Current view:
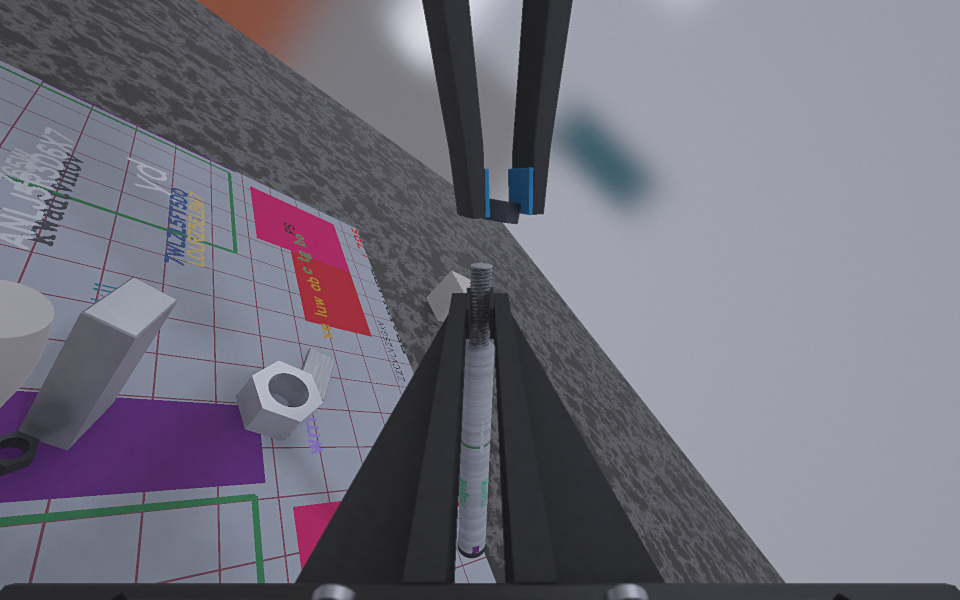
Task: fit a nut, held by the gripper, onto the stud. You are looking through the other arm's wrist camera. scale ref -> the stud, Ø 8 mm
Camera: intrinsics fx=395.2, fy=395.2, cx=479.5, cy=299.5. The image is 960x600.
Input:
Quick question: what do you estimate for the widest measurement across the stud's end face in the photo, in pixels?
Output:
22 px
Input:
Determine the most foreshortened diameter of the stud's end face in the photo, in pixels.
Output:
4 px
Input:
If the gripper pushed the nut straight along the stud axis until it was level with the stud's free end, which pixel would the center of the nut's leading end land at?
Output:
[494, 264]
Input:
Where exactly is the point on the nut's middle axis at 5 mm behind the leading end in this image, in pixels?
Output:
[498, 205]
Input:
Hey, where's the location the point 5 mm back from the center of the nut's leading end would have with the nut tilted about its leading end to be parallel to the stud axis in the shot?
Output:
[496, 205]
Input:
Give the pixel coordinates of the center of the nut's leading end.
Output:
[496, 220]
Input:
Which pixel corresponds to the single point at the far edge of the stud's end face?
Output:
[481, 263]
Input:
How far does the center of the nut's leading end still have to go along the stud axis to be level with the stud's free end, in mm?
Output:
15 mm
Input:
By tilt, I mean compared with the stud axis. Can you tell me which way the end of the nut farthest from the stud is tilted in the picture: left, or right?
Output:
Right
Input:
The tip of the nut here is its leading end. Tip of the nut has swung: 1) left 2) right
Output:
1
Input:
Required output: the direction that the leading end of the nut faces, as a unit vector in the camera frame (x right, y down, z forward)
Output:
[-0.17, 0.96, 0.23]
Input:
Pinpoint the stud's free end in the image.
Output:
[481, 265]
